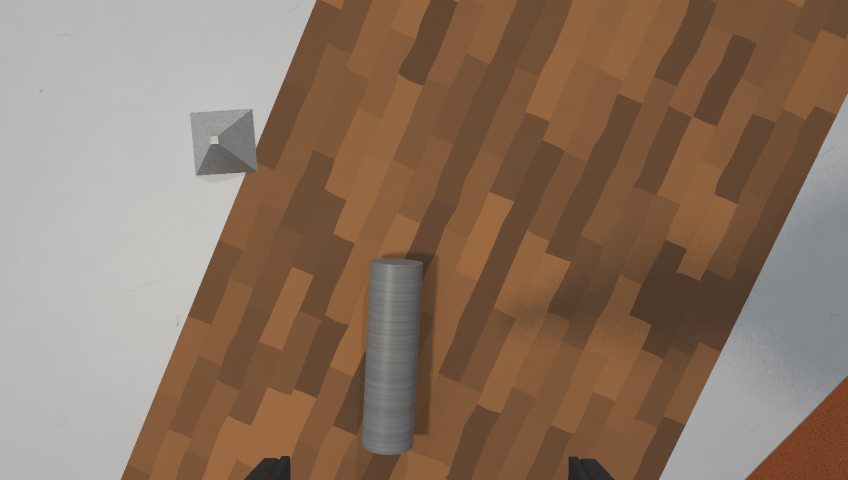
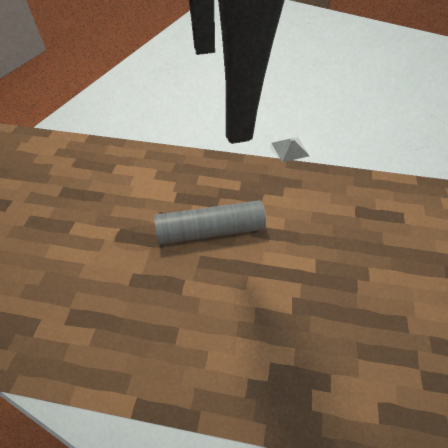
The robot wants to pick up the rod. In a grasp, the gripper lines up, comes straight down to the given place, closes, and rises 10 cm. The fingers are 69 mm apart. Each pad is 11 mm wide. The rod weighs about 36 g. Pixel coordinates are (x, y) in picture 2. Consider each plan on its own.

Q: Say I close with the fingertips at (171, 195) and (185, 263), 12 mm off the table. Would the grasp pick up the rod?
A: Yes.

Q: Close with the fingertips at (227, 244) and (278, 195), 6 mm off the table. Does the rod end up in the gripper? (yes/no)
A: no

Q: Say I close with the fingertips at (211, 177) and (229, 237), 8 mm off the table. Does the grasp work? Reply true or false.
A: true
